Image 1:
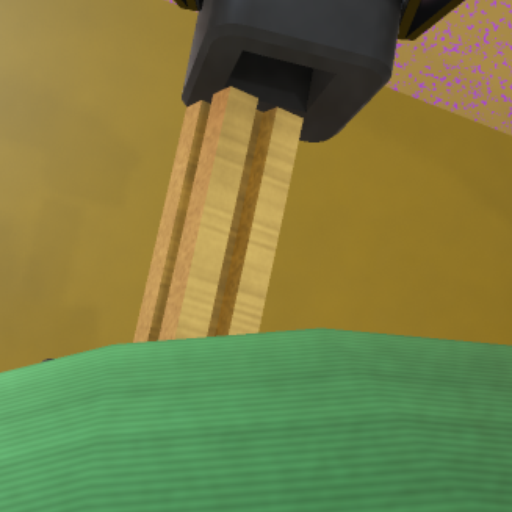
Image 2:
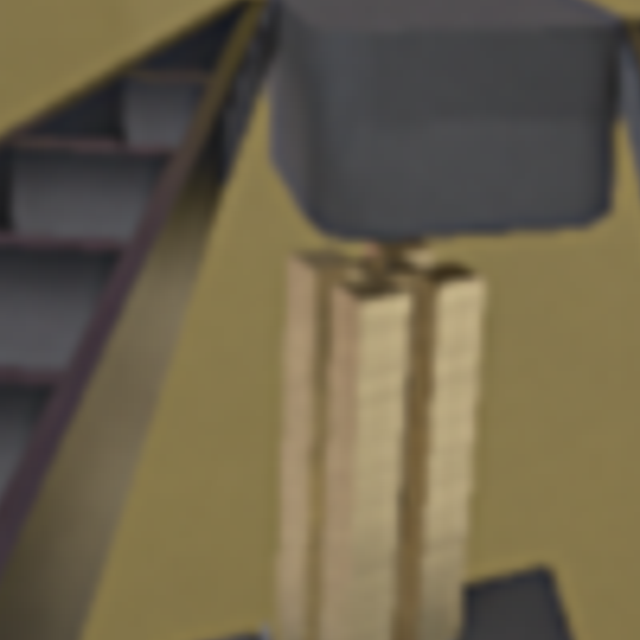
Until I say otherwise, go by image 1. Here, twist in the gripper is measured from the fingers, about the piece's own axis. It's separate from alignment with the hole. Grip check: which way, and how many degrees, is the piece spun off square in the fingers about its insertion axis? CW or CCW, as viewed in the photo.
CW 26°

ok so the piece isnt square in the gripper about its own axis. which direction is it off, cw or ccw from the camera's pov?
cw

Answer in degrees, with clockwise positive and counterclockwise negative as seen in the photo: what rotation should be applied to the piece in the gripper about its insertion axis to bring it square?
-26°

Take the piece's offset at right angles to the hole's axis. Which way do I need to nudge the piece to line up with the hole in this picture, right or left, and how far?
Right, 4.7 mm

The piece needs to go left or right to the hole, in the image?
Right

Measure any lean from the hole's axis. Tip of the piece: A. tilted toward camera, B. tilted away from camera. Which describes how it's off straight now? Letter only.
A

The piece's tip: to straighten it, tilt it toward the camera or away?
Away, by 3°.

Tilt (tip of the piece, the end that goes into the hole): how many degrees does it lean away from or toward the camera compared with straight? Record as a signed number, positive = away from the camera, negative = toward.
-3°

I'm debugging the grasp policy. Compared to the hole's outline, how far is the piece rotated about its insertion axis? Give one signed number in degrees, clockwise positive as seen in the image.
20°

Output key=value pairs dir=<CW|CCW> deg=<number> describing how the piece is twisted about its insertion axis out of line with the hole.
dir=CW deg=20

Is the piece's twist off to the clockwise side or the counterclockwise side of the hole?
clockwise

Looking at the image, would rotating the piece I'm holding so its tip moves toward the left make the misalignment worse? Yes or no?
No

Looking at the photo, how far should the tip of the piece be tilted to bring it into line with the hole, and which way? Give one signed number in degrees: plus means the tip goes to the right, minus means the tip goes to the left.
-2°
